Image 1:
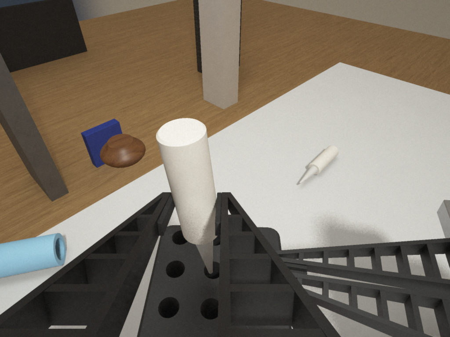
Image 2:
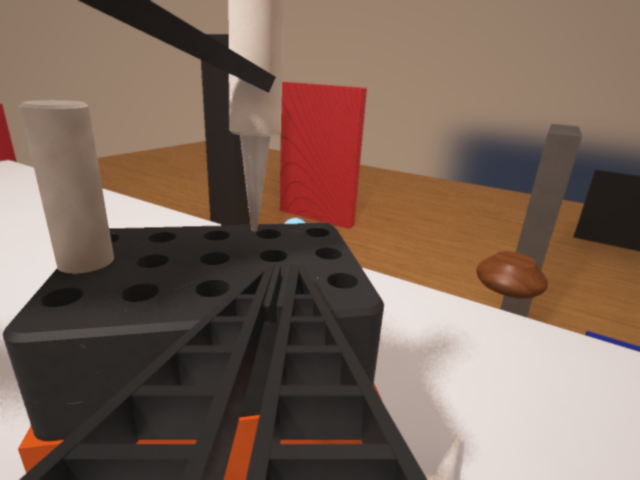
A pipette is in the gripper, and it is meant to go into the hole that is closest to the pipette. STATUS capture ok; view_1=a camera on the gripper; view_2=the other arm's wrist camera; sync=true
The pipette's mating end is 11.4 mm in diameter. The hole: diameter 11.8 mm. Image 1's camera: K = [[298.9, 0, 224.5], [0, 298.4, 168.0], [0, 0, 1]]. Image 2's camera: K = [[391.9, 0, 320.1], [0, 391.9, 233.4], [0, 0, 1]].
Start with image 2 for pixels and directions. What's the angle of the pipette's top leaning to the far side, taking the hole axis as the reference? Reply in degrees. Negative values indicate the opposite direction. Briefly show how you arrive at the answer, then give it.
If it were straight, the pipette would be seen about 68° from end-on
It's seen about 73° from end-on
Its top leans 73 - 68 = 5° to the far side, so its leading end points to the near side
Final answer: 5
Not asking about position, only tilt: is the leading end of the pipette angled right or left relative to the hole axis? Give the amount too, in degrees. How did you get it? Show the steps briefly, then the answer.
Leading end at [254, 230]
50 mm back along its center line: [255, 99]
If it were straight, that would be at [252, 99]
The difference has a component of 3.0 px right
At about 2.83 px/mm, that's 3.0 / 2.83 = 1.1 mm
Its top leans asin(1.1 / 50) = 1° that way, so its leading end points left
Final answer: 1° left
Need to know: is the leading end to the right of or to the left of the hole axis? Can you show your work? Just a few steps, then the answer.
Leading end at [254, 230], hole at [273, 255]
Gap along the axis ≈ 11.3 mm
Pushed straight in, it lands at [254, 255]
Its miss has a component of 18.9 px left
Scale that way ≈ 2.43 px/mm
Offset = 18.9 / 2.43 = 7.8 mm
Final answer: Left
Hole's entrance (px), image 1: [213, 270]
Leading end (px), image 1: [210, 271]
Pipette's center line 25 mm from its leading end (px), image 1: [205, 245]
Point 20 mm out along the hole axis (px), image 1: [212, 251]
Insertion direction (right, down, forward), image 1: [0.00, 0.75, 0.66]
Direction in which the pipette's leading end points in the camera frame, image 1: [0.08, 0.77, 0.63]
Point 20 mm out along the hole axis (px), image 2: [273, 210]
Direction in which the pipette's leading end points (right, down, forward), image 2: [-0.06, 0.95, 0.30]
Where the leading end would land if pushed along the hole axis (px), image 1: [211, 281]
